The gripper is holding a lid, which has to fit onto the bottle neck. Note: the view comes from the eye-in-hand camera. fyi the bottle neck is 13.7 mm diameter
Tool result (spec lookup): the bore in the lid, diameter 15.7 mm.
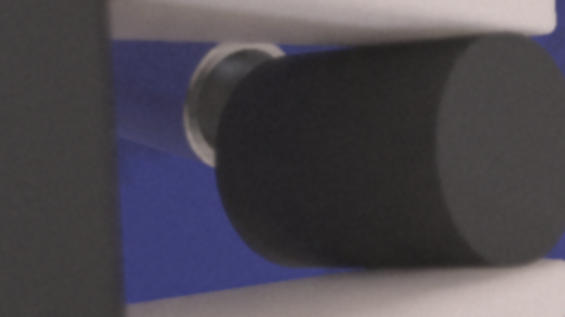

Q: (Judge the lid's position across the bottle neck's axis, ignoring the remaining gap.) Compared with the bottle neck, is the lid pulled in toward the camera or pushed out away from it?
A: Pulled in
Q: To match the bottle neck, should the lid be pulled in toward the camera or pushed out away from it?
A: Pushed out
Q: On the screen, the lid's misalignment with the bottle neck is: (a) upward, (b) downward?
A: (b) downward
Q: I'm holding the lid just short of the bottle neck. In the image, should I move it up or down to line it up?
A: up
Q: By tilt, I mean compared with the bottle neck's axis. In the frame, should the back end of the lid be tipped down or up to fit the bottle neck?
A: down
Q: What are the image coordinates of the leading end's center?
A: (300, 161)
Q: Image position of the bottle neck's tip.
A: (245, 104)
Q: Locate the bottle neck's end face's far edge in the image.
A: (295, 119)
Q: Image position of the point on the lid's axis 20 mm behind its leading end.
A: (471, 151)
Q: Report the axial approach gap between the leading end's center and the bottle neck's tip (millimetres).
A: 12.0 mm
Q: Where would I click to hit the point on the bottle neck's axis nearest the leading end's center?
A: (332, 128)
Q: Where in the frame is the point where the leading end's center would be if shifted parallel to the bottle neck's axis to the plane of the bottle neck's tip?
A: (211, 134)
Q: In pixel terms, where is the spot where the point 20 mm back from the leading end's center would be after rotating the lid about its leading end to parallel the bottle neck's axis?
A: (467, 212)
